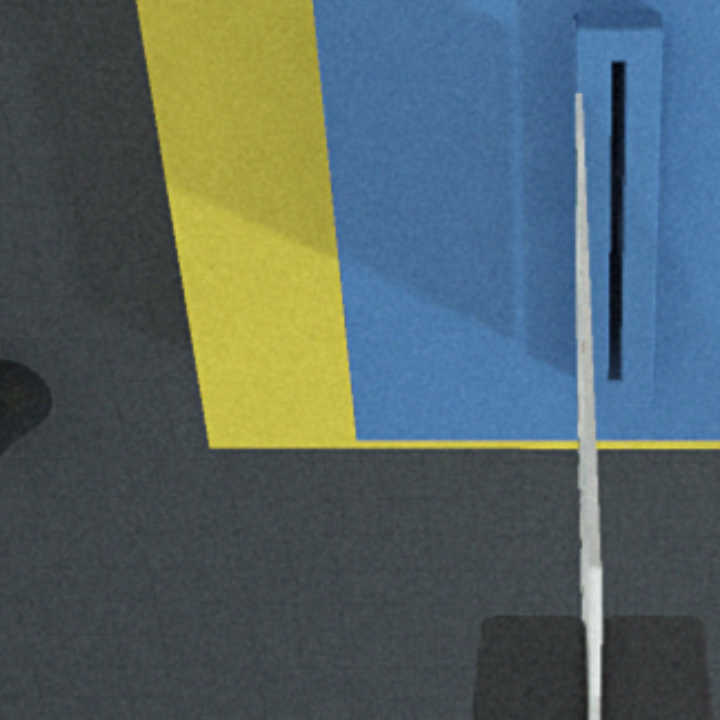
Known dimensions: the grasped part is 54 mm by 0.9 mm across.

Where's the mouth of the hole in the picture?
x=616, y=232
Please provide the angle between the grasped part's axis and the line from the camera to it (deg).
33°
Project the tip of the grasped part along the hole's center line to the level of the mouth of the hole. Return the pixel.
x=579, y=252
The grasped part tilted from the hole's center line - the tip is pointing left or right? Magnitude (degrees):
Left, 1°
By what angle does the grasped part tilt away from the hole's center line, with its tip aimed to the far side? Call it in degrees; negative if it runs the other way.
1
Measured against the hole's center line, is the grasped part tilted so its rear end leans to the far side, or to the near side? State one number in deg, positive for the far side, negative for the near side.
-1
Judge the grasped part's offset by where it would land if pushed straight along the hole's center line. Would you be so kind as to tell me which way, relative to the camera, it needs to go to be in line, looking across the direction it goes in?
Toward the camera
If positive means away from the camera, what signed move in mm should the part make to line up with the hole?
-3.5 mm
